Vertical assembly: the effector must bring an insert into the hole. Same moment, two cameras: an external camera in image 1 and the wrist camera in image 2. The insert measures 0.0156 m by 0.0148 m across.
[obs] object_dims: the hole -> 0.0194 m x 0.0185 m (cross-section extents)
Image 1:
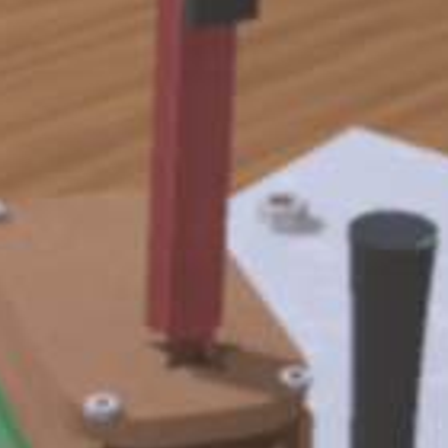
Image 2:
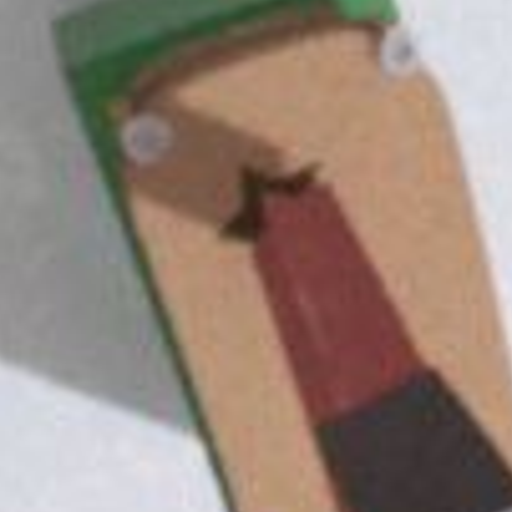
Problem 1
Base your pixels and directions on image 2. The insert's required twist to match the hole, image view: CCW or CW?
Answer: CW
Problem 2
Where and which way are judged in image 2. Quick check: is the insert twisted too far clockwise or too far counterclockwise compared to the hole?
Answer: counterclockwise
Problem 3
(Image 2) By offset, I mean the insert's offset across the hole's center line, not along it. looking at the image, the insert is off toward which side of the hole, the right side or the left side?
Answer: the right side
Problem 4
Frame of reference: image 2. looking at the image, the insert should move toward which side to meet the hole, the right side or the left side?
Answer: the left side
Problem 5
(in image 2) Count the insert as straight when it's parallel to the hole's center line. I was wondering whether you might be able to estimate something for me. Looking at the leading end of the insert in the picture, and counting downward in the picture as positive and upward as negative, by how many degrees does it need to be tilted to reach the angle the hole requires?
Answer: +6°
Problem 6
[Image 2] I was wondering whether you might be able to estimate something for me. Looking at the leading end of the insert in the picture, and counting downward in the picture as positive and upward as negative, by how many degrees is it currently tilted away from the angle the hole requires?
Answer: -6°
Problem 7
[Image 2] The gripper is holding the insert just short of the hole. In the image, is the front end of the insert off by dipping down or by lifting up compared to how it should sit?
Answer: up
